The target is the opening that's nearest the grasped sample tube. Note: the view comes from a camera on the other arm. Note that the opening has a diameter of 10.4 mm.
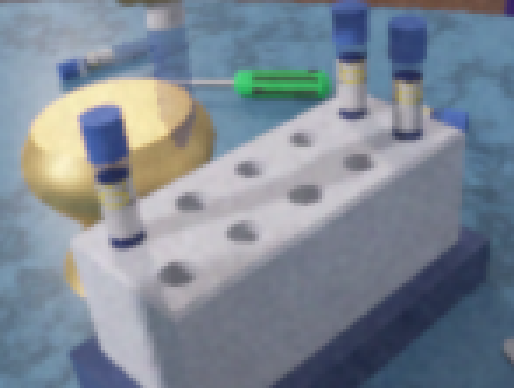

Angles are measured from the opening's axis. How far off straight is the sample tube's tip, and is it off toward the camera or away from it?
10°, toward the camera
